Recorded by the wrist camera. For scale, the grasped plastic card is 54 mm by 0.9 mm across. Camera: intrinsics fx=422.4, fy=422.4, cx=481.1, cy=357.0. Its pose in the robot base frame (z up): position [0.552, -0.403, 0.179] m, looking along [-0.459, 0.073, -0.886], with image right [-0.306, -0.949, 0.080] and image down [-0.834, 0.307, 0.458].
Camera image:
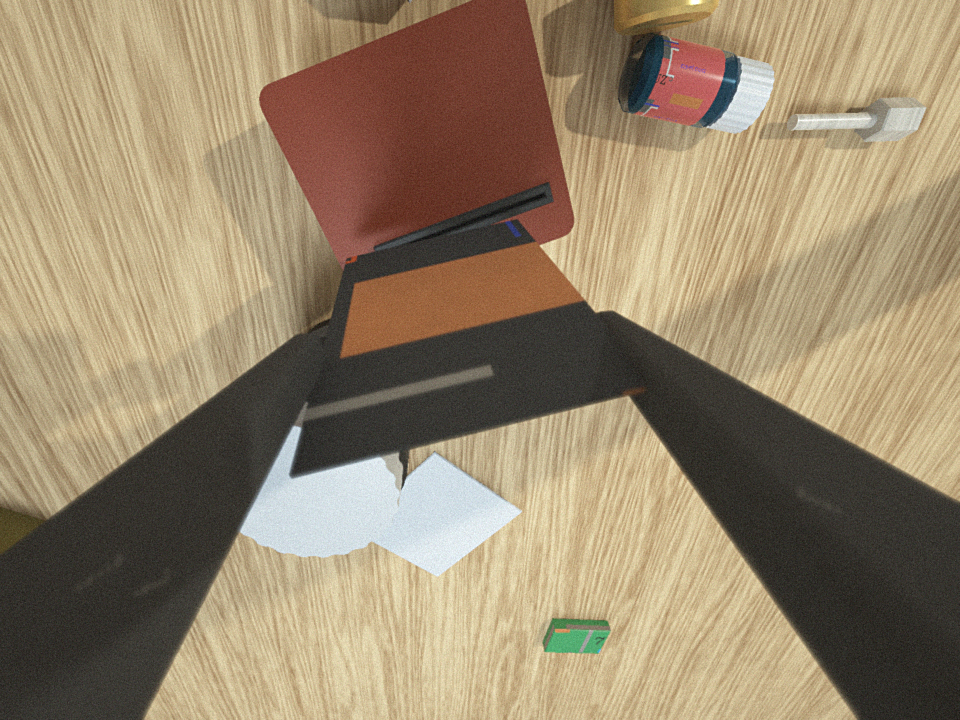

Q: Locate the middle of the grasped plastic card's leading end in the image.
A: [433, 239]
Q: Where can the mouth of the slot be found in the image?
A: [462, 225]
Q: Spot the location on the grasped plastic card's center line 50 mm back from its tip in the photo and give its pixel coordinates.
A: [449, 314]
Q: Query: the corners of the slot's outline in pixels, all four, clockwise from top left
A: [385, 251], [541, 194], [542, 198], [387, 254]
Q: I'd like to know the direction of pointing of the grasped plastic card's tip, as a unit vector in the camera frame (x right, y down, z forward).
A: [-0.17, -0.55, 0.82]
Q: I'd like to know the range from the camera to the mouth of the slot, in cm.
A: 14.1 cm
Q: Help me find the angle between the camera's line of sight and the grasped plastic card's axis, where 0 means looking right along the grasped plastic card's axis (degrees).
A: 18°
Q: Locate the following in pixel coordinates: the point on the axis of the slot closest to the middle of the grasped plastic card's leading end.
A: [463, 227]
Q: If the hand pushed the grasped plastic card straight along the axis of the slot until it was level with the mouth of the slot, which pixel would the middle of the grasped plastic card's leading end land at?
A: [433, 236]
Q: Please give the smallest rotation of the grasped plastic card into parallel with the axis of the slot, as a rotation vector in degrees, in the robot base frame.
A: [-3, 8, 0]
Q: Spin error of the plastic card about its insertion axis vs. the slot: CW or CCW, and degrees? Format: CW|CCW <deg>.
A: CW 8
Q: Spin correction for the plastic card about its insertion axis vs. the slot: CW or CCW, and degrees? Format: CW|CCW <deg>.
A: CCW 8
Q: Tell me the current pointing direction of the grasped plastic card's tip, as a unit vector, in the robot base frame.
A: [0.13, 0.05, -0.99]
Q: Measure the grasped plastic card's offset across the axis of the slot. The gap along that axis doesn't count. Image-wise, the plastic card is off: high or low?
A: Low
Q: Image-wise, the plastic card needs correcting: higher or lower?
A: Higher
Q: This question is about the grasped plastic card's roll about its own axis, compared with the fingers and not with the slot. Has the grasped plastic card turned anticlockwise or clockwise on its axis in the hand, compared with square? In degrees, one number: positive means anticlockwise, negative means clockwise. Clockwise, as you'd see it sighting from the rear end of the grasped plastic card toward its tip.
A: 8
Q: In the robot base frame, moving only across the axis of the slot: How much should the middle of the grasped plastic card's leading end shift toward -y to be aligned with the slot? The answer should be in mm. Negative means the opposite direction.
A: 10.1
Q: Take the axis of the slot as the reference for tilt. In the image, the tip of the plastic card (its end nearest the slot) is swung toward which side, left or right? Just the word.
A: left
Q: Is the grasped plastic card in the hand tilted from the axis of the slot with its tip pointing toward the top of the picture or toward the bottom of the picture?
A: Up
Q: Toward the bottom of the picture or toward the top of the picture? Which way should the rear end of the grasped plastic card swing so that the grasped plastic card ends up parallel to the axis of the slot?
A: Up
